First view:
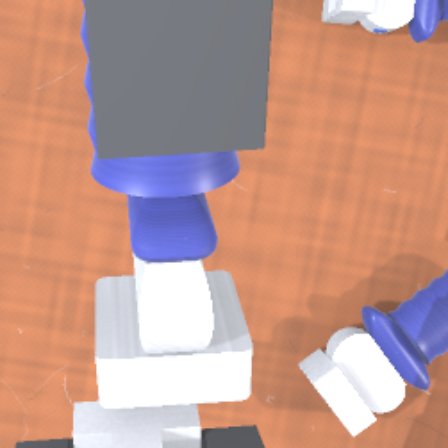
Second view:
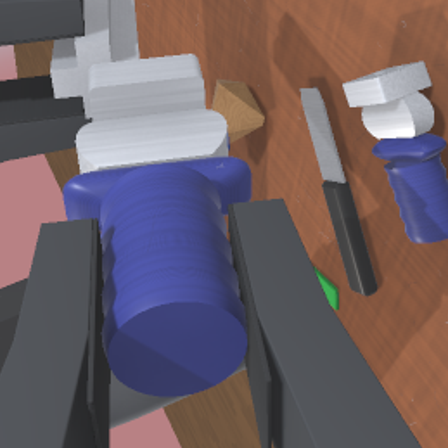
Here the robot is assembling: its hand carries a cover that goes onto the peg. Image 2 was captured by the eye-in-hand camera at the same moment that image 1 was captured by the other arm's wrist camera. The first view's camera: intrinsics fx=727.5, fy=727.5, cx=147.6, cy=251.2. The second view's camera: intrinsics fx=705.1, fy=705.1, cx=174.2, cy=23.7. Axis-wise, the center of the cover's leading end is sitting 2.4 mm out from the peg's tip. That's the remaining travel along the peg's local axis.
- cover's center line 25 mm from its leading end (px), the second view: [155, 164]
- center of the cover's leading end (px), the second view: [147, 104]
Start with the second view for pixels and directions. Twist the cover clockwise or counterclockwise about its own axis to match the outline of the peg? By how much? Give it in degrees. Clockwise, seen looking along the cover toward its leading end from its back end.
0°
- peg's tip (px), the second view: [97, 80]
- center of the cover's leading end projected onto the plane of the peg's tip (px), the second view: [147, 99]
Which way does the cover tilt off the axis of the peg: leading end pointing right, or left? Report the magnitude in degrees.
1° left
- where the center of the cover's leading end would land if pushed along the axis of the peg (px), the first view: [169, 368]
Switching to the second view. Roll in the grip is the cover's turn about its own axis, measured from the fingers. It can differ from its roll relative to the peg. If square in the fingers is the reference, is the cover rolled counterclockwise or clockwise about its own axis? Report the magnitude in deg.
0°
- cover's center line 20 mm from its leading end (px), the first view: [167, 271]
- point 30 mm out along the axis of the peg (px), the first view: [126, 274]
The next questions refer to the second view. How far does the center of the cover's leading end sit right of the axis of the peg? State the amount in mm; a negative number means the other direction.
13
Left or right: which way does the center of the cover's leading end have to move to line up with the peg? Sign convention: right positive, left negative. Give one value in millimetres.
-13
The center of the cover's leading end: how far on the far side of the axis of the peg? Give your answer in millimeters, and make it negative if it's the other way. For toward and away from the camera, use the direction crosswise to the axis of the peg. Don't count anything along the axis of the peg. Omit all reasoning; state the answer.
7
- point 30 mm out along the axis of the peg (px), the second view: [95, 150]
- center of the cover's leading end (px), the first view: [169, 358]
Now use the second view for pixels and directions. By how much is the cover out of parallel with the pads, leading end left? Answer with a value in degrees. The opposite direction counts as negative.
1
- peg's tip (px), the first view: [135, 414]
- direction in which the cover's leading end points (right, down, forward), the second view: [-0.10, -0.45, 0.89]
